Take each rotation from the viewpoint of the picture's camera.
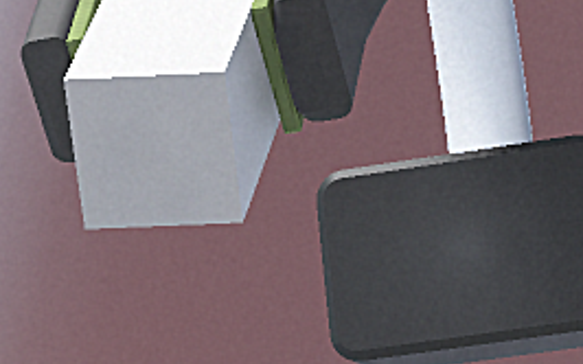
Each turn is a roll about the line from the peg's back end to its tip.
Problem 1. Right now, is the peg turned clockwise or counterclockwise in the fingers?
Clockwise
